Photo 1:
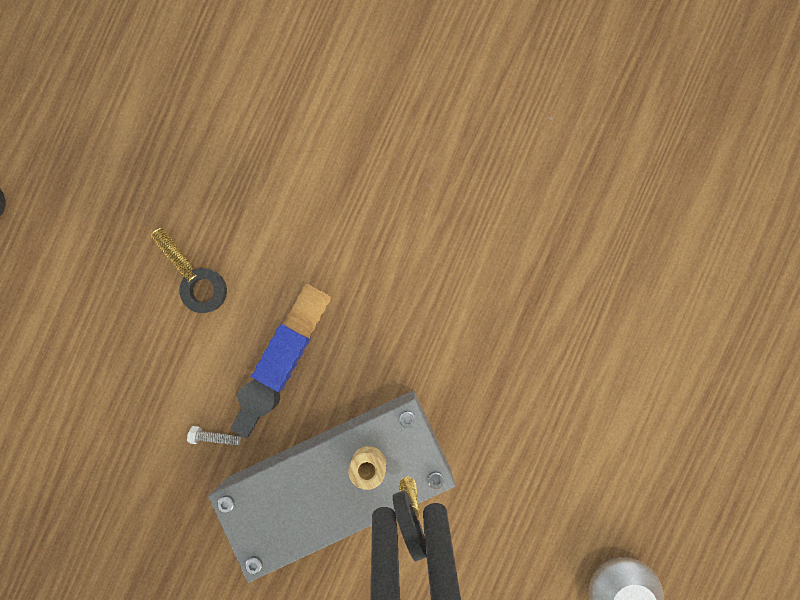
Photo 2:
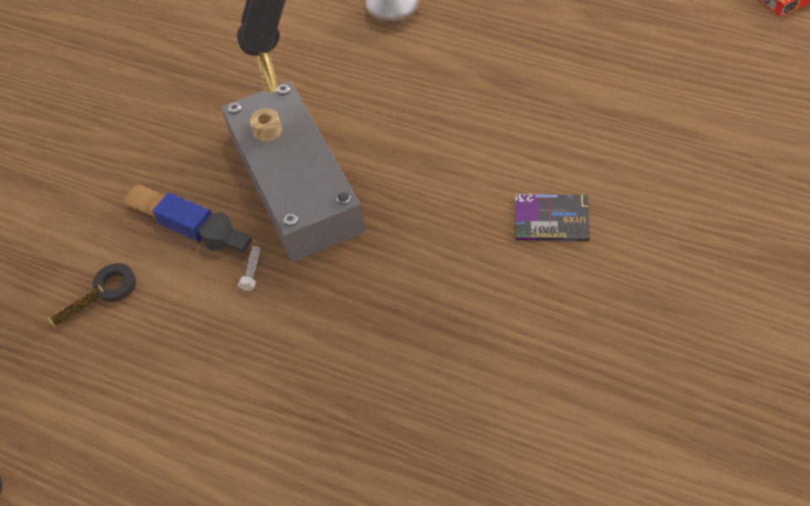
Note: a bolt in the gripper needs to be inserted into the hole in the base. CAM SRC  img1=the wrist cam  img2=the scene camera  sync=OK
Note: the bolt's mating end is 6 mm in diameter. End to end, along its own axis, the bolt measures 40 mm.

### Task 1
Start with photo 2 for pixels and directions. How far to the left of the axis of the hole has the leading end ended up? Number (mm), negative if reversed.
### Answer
-7
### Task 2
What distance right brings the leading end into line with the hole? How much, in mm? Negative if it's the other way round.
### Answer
-7
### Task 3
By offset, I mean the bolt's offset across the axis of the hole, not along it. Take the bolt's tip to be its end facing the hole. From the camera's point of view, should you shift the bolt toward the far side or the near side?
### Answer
The near side
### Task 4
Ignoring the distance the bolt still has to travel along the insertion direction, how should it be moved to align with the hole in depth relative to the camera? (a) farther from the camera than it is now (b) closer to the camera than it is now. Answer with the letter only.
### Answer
b
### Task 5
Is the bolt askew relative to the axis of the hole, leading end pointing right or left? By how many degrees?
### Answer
0°
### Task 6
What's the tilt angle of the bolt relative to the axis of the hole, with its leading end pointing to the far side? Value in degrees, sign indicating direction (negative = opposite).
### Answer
-1
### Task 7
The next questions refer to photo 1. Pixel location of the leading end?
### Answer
[407, 484]
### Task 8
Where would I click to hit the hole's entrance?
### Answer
[366, 471]
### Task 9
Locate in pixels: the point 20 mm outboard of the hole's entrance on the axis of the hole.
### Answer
[361, 493]
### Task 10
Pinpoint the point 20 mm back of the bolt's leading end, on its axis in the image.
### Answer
[409, 508]
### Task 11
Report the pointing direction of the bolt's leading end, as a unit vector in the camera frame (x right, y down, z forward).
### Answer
[-0.01, 0.01, 1.00]
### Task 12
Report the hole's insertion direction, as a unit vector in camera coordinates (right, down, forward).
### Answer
[0.02, 0.01, 1.00]
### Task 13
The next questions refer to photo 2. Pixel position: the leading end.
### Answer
[271, 88]
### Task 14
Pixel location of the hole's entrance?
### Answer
[263, 118]
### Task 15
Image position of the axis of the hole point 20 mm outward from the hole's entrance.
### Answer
[254, 86]
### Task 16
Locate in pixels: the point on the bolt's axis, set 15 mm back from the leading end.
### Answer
[265, 63]
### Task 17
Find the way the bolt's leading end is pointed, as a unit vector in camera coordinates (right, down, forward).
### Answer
[0.08, 0.60, 0.80]
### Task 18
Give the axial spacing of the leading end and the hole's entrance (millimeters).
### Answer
4 mm
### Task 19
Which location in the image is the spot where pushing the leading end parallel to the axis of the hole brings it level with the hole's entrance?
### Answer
[273, 94]
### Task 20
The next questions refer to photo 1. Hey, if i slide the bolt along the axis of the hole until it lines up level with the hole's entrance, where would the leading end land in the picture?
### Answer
[407, 480]
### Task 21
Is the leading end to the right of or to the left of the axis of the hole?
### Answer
Right
